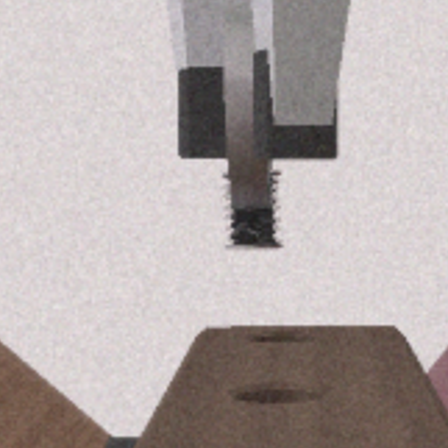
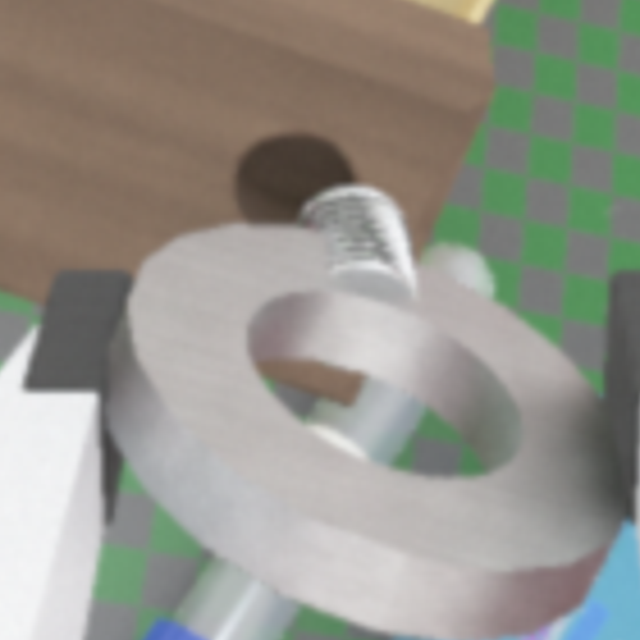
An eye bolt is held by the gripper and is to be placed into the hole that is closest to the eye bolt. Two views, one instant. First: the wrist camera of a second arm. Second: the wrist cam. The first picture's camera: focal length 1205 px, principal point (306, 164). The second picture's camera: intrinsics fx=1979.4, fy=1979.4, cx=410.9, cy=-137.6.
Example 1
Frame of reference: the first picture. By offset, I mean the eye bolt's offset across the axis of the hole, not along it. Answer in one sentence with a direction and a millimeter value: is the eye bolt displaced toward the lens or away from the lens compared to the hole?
It is displaced 3.8 mm away from the lens.
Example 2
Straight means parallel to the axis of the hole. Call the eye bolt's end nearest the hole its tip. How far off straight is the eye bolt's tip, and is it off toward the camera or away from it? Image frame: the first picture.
3.9°, toward the camera
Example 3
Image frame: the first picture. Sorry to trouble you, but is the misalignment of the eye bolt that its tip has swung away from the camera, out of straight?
No
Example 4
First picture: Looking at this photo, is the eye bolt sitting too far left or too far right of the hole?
It's sitting too far left.
